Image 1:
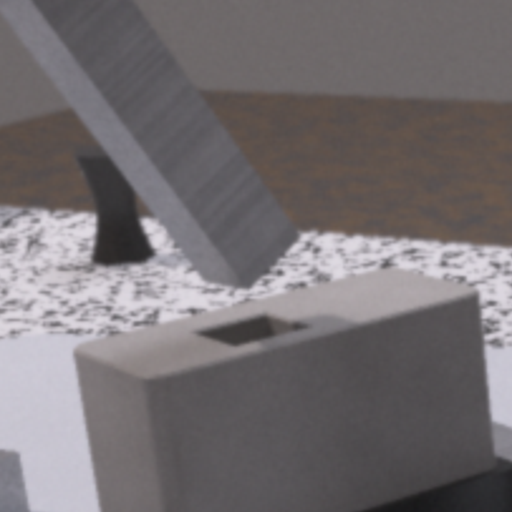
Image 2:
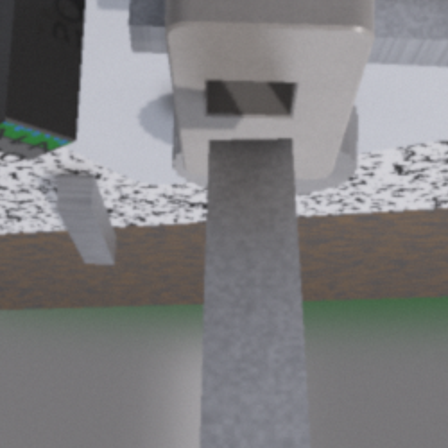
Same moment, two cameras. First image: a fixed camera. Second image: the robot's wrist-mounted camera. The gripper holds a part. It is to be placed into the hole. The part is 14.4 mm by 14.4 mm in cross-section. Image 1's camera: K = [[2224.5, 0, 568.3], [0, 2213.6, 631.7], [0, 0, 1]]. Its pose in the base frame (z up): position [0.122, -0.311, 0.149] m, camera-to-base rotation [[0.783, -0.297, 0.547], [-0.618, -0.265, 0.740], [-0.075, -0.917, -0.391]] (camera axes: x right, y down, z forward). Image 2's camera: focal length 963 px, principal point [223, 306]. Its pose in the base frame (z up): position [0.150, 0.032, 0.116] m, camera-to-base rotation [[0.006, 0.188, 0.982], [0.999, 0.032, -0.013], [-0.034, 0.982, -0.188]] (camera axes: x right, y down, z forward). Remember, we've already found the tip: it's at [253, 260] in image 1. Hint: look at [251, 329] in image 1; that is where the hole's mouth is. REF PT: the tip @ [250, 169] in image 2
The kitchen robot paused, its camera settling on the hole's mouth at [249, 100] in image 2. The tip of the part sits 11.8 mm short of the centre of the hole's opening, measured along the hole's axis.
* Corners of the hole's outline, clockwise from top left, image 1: [191, 331], [265, 312], [310, 326], [235, 346]
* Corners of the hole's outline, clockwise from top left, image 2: [204, 80], [295, 83], [290, 118], [206, 115]
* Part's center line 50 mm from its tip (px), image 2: [254, 401]
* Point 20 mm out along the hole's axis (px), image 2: [245, 209]
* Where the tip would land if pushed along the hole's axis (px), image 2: [252, 106]
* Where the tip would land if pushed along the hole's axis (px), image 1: [262, 324]
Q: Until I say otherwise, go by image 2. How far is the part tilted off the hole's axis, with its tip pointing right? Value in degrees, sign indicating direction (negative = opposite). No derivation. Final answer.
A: -2
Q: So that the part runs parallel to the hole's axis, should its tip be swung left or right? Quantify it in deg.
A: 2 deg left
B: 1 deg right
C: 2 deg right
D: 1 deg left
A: C
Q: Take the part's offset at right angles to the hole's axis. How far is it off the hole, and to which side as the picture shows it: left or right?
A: 0.7 mm to the right
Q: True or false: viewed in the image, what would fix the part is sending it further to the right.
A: False
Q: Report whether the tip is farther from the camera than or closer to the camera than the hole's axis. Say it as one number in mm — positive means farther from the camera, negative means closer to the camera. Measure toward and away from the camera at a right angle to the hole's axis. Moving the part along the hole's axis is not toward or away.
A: 2.8
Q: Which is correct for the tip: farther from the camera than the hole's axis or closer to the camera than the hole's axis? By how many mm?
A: Farther, 2.8 mm
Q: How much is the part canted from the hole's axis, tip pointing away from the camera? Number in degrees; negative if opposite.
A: 30
